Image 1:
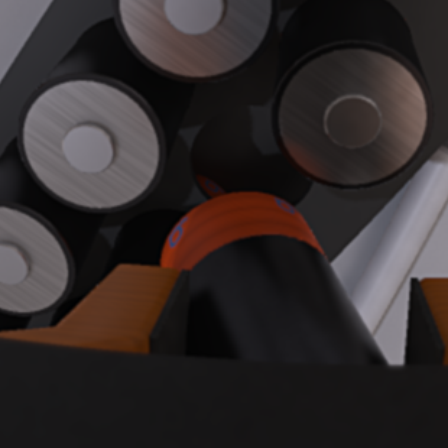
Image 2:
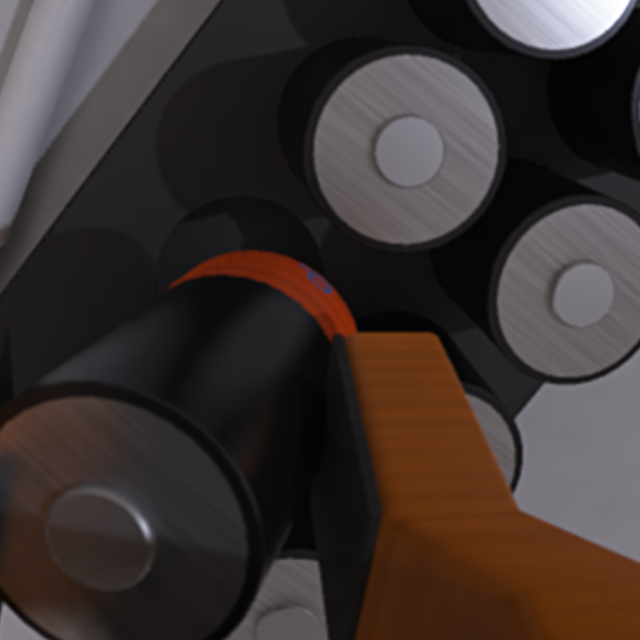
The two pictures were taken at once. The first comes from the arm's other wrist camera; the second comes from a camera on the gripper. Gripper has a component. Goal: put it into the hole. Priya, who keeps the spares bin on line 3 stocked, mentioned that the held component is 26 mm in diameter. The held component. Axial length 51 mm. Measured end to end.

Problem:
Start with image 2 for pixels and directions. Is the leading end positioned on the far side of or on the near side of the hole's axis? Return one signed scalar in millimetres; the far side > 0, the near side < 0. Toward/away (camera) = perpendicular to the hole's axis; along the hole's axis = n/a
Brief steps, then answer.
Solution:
Image 2: leading end at (256, 353), hole at (239, 279)
Image 1: leading end at (237, 257), hole at (252, 164)
Let g be the gap along the axis, d the offset away from image 2's camera, and s the offset to the right in image 2
s ≈ 0.0 mm
In image 2 it looks 9.4 mm out along the axis: 0.26 g + 0.96 d = 9.4
In image 1 it looks 16.0 mm out along the axis: 0.46 g - 0.82 d + 0.34 s = 16.0
Solving: g = 35.2 mm, d = 0.3 mm
Answer: 0.3
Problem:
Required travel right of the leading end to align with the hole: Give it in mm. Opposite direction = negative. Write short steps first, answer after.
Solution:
Leading end at (256, 353), hole at (239, 279)
Gap along the axis ≈ 35.1 mm
Pushed straight in, it lands at (239, 280)
Its miss has a component of 0.2 px left
Scale that way ≈ 6.43 px/mm
Offset = 0.2 / 6.43 = 0.0 mm
Answer: 0.0
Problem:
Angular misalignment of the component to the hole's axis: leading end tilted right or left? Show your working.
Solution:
Leading end at (256, 353)
50 mm back along its center line: (102, 535)
If it were straight, that would be at (301, 561)
The difference has a component of 190.1 px left
At about 12.82 px/mm, that's 190.1 / 12.82 = 14.8 mm
Its tail end leans asin(14.8 / 50) = 17° that way, so its leading end points right
Answer: Right
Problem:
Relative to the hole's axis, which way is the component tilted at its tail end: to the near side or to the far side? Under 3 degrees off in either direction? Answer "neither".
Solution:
Near side
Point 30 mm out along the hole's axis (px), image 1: (240, 242)
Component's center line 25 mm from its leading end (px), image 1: (276, 352)
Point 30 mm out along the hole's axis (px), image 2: (253, 339)
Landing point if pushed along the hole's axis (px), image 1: (252, 163)
